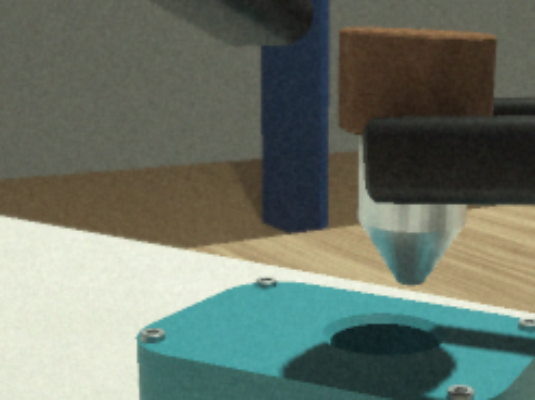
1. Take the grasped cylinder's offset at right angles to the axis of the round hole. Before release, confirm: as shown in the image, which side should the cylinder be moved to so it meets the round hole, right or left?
Left
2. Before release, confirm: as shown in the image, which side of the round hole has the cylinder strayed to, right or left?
Right
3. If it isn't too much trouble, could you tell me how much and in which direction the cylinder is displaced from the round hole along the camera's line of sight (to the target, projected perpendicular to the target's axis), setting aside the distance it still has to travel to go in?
3 mm toward the camera
